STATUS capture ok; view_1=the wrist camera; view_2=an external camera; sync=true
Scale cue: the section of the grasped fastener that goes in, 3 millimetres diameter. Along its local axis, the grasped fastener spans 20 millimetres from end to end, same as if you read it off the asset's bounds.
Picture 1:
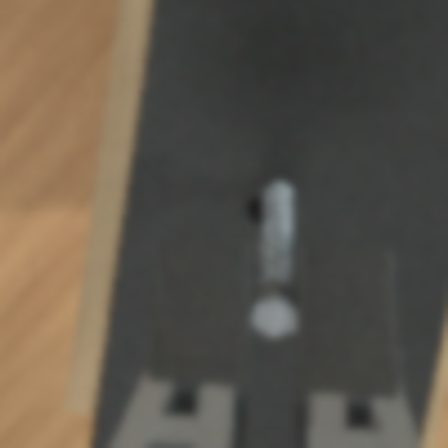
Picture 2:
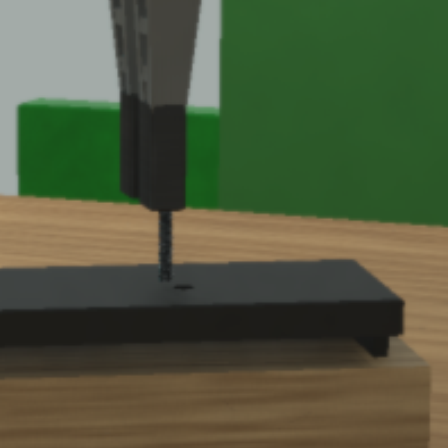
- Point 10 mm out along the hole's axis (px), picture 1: [259, 270]
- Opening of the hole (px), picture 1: [262, 211]
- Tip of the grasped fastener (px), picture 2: [165, 280]
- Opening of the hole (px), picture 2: [183, 287]
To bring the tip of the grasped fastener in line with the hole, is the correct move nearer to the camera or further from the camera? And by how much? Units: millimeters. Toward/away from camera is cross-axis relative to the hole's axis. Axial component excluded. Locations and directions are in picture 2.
Nearer, 0.8 mm
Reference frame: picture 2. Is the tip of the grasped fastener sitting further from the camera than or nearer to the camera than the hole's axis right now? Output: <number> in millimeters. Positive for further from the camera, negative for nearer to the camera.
+0.8
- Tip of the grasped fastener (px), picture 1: [278, 194]
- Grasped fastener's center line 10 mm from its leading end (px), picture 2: [165, 230]
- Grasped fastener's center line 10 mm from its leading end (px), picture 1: [276, 252]
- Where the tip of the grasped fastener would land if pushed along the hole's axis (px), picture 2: [165, 286]
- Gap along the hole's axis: 1.1 mm
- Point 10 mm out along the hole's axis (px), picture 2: [183, 237]
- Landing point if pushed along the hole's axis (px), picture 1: [278, 187]
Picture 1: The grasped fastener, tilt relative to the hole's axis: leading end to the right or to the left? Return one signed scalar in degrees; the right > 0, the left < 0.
0
